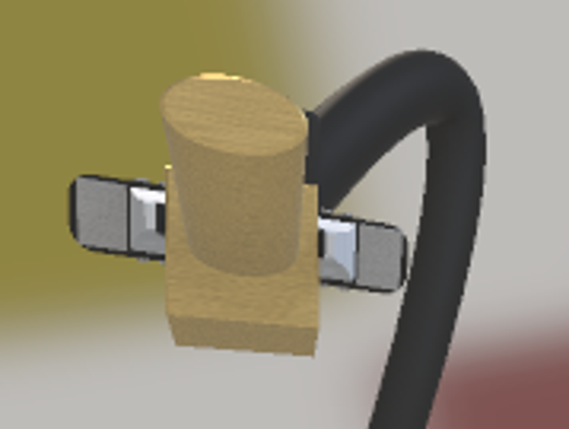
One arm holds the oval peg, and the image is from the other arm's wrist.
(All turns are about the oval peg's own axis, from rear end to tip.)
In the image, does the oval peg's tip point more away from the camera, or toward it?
toward
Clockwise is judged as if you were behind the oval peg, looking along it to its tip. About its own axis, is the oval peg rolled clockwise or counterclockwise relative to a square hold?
clockwise
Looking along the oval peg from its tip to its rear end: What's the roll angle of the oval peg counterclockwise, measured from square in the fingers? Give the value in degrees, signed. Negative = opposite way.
2
